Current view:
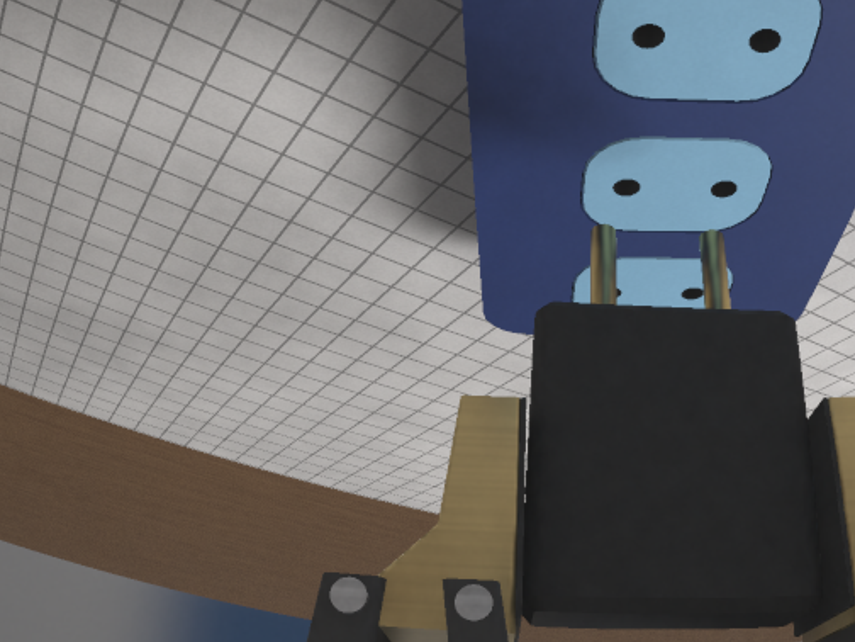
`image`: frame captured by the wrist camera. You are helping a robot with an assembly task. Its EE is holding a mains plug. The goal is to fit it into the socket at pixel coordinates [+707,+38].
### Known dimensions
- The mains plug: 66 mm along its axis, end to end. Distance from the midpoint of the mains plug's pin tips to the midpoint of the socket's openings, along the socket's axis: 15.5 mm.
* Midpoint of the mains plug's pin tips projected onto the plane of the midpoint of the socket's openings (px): x=651, y=163
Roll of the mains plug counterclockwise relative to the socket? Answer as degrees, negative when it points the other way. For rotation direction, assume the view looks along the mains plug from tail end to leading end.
-1
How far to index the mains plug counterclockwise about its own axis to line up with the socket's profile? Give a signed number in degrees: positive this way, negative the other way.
1
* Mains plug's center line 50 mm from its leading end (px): x=667, y=513
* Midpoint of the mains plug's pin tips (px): x=657, y=232
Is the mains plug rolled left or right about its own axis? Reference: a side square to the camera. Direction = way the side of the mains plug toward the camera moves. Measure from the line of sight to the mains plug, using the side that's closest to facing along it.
Right
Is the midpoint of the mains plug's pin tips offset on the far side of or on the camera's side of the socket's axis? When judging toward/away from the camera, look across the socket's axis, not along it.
Far side
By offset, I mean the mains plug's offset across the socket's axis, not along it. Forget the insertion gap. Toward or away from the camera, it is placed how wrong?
Too far away from the camera
